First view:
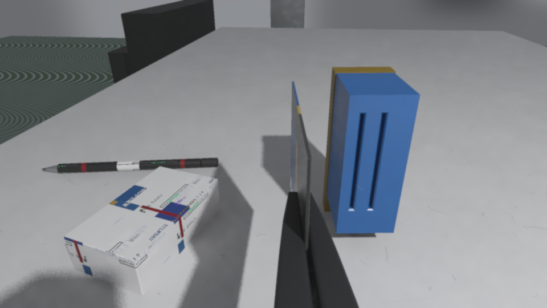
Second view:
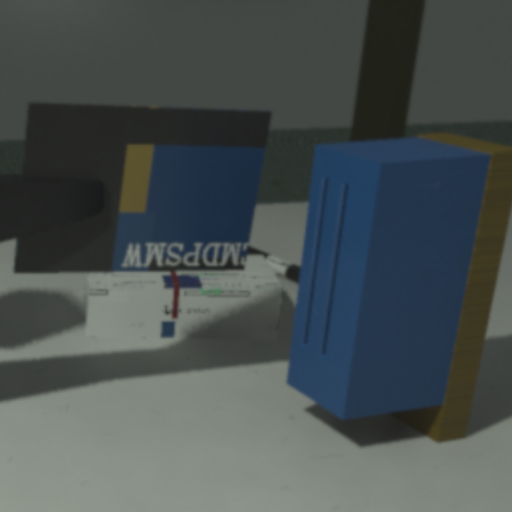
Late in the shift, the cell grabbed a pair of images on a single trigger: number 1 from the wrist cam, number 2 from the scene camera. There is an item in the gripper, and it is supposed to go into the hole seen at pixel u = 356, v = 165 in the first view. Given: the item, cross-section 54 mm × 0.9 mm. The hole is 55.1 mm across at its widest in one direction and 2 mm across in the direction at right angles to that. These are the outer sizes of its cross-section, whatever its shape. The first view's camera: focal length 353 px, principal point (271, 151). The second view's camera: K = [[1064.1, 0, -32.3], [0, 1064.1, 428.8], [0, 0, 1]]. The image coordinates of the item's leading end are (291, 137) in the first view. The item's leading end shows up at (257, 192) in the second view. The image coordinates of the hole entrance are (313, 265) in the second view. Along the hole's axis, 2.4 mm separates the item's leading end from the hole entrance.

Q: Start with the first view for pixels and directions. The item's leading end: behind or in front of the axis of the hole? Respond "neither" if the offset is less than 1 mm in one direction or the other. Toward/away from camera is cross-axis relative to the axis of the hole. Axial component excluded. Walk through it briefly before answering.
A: The first view: tip at (291, 137), hole at (356, 165)
The second view: tip at (257, 192), hole at (313, 265)
Let g be the gap along the axis, d the offset away from the first view's camera, and s the offset to the right in the first view
s ≈ -26.5 mm
In the first view it looks -23.5 mm out along the axis: 0.53 g + 0.84 d + 0.11 s = -23.5
In the second view it looks 16.6 mm out along the axis: 0.83 g + 0.01 d - 0.56 s = 16.6
Solving: g = 2.4 mm, d = -26.0 mm
Answer: In front
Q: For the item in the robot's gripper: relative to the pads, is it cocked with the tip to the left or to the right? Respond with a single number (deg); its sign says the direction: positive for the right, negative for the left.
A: 1
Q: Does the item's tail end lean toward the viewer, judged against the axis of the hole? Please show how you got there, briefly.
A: Tip at (291, 137)
50 mm back along its center line: (297, 187)
If it were straight, that would be at (299, 198)
The difference has a component of 9.8 px toward the viewer
At about 2.41 px/mm, that's 9.8 / 2.41 = 4.1 mm
Its tail end leans asin(4.1 / 50) = 5° that way, so its tip points away from the viewer
Answer: Yes
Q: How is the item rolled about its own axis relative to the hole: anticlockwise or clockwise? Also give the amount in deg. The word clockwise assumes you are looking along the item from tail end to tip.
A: 0°
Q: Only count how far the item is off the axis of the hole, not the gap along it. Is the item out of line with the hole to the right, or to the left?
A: left
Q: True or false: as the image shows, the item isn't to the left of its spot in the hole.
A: False
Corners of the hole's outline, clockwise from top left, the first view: (360, 114), (364, 114), (353, 208), (349, 208)
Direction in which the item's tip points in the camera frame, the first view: [0.01, -0.38, 0.92]
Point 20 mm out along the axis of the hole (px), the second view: (259, 271)
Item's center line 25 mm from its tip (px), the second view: (192, 192)
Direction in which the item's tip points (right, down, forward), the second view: [0.95, -0.06, 0.29]
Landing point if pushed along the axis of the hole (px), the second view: (263, 192)
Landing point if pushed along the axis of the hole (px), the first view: (291, 135)
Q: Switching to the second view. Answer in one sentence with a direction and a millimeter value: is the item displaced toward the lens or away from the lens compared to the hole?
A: It is displaced 27.1 mm away from the lens.
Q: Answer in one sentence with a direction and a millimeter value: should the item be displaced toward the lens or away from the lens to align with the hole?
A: It should be displaced 27.1 mm toward the lens.
